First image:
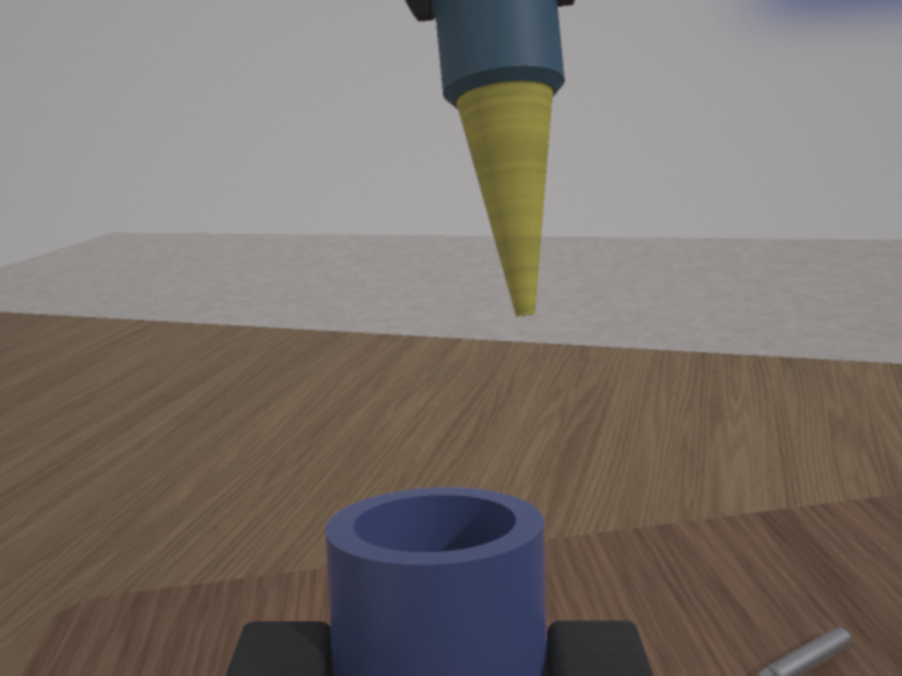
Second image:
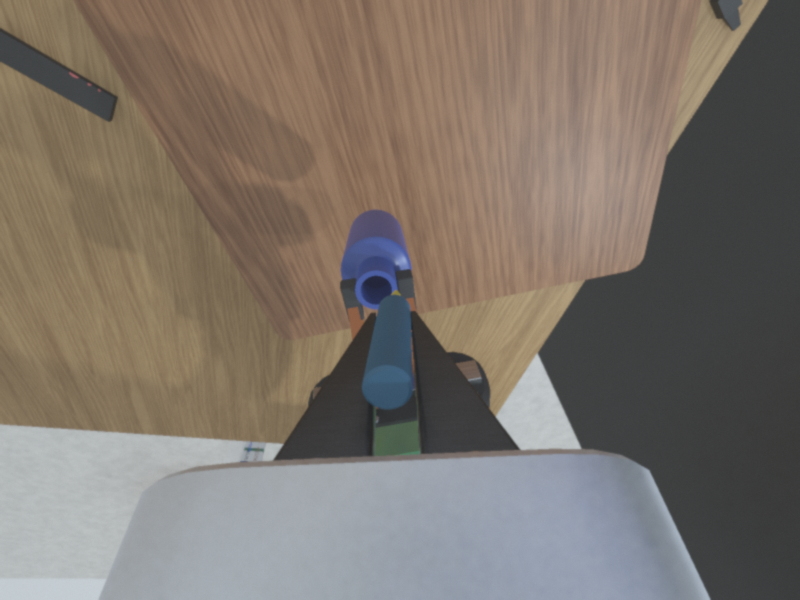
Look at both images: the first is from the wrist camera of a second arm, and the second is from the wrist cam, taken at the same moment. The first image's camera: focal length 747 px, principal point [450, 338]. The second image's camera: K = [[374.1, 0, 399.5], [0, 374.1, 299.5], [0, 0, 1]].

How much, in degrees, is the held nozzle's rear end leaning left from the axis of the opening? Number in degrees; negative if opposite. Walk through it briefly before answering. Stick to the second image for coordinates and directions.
Tip at [396, 292]
50 mm back along its center line: [391, 337]
If it were straight, that would be at [403, 350]
The difference has a component of 10.8 px left
At about 3.03 px/mm, that's 10.8 / 3.03 = 3.6 mm
Its rear end leans asin(3.6 / 50) = 4° that way, so its tip points right
Answer: 4

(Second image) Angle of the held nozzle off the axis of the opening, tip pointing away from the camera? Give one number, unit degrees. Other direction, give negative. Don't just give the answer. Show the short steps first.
Tip at [396, 292]
50 mm back along its center line: [391, 337]
If it were straight, that would be at [403, 350]
The difference has a component of 13.6 px toward the camera
At about 2.61 px/mm, that's 13.6 / 2.61 = 5.2 mm
Its rear end leans asin(5.2 / 50) = 6° that way, so its tip points away from the camera
Answer: 6

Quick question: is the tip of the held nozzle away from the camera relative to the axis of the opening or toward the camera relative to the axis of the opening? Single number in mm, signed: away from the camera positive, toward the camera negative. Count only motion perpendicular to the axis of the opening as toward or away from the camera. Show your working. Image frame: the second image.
The second image: tip at [396, 292], opening at [376, 290]
The first image: tip at [525, 315], opening at [434, 520]
Let g be the gap along the axis, d the offset away from the second image's camera, and s the offset to the right in the second image
s ≈ 9.4 mm
In the second image it looks 0.8 mm out along the axis: 0.39 g + 0.92 d - 0.06 s = 0.8
In the first image it looks 20.2 mm out along the axis: 0.94 g - 0.33 d - 0.04 s = 20.2
Solving: g = 19.5 mm, d = -6.8 mm
Answer: -6.8
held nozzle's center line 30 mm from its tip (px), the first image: [497, 28]
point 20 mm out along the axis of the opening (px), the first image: [427, 319]
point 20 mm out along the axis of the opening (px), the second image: [376, 307]
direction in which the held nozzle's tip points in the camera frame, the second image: [0.02, -0.32, 0.95]
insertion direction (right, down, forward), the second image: [-0.06, -0.41, 0.91]
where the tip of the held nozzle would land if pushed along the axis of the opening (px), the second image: [394, 276]
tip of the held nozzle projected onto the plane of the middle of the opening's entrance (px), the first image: [529, 498]
